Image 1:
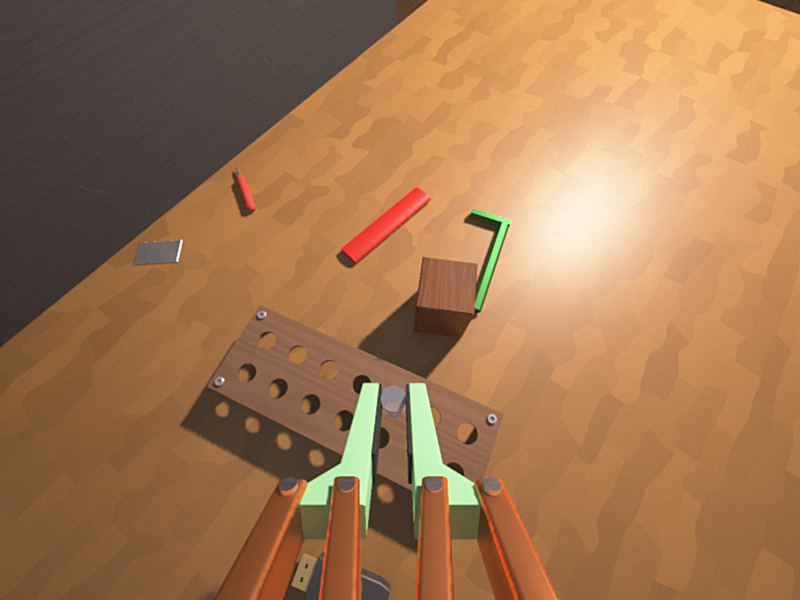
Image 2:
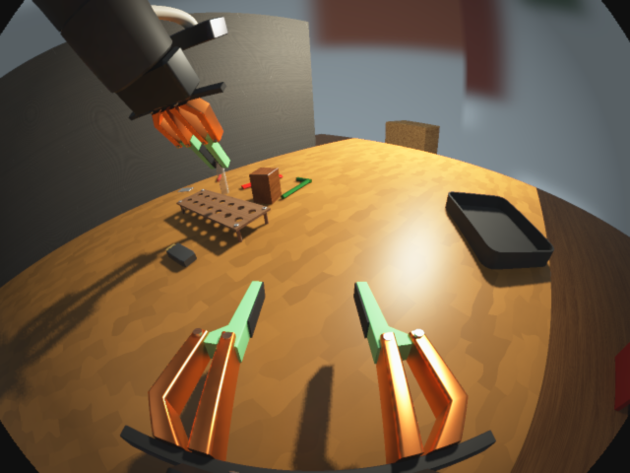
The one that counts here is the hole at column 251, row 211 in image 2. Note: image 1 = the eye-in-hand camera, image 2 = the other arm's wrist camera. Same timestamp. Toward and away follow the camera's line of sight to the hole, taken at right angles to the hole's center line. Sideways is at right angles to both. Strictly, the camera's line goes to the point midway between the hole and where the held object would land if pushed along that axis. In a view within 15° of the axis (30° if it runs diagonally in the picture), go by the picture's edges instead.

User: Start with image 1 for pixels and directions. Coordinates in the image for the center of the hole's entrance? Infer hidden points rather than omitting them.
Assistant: (467, 433)

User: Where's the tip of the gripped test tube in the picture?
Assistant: (395, 408)

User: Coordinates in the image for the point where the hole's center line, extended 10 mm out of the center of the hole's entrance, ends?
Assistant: (470, 433)

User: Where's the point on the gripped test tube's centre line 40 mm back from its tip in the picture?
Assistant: (394, 400)

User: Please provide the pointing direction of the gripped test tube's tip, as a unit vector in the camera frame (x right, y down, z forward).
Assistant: [0.00, 0.38, 0.93]

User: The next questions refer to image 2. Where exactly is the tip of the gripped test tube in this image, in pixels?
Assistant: (225, 193)

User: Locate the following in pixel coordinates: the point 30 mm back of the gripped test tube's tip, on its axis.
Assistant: (220, 171)

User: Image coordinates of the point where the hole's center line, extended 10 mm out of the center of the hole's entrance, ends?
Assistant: (250, 204)

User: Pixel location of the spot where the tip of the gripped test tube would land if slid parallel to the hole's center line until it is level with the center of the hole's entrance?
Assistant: (228, 206)

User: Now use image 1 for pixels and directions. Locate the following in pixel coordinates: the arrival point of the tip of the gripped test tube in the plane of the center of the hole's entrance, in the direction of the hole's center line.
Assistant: (396, 411)

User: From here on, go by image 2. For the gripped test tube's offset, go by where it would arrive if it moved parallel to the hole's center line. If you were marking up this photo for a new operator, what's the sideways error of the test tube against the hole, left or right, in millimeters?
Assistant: Left, 28.1 mm

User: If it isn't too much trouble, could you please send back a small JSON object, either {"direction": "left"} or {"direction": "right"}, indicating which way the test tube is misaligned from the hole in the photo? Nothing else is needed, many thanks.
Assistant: {"direction": "left"}

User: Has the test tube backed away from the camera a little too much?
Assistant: Yes

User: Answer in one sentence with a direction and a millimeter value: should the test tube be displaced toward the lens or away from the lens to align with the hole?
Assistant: It should be displaced 31.1 mm toward the lens.

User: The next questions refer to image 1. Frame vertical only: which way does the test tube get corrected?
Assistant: Toward the bottom
